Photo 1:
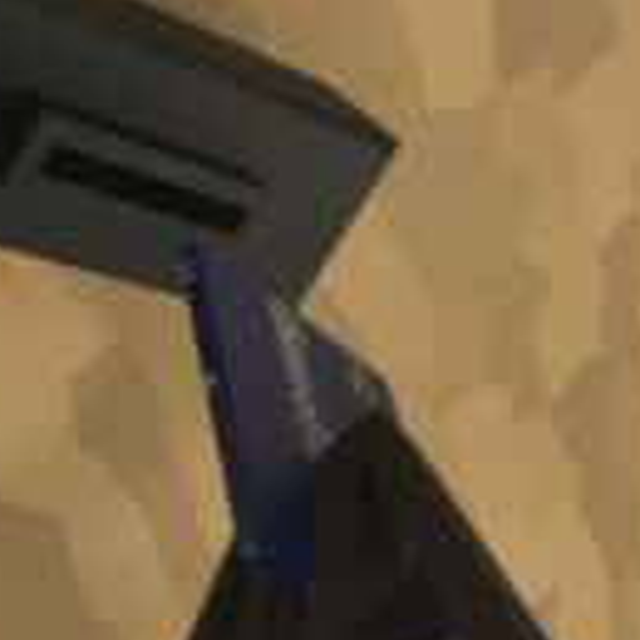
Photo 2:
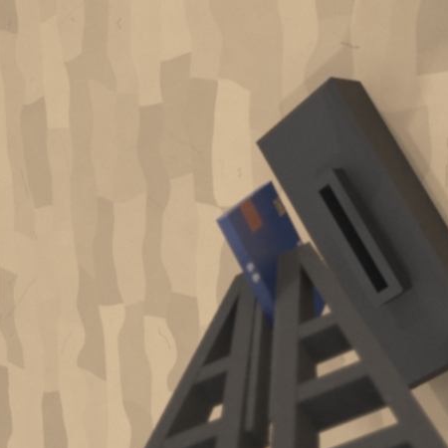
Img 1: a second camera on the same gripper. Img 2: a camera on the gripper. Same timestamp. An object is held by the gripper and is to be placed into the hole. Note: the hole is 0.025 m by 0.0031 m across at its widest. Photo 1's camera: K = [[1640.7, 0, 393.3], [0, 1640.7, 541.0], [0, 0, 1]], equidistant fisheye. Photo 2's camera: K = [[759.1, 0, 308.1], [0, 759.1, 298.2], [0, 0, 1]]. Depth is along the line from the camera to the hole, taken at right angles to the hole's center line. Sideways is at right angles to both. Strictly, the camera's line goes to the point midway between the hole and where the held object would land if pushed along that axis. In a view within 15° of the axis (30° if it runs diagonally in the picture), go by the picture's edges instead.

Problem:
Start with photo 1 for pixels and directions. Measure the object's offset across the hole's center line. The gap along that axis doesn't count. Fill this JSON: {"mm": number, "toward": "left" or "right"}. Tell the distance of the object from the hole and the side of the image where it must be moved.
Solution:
{"mm": 0.7, "toward": "left"}
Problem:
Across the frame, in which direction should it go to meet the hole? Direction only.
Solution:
left
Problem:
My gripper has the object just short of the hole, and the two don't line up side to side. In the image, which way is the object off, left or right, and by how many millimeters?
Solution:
Right, 0.7 mm
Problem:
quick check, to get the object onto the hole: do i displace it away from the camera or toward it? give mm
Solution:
toward the camera, 1.8 mm
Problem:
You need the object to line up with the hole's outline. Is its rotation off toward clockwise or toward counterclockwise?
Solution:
It's off toward clockwise.
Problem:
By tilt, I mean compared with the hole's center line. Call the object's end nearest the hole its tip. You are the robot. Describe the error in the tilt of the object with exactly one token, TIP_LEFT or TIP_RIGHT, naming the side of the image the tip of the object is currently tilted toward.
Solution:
TIP_RIGHT
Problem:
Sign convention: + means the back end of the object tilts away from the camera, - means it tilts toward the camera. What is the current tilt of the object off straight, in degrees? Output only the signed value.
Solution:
-12.0
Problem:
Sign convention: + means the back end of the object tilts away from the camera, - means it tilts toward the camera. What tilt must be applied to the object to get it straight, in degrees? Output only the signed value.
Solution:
+12.0
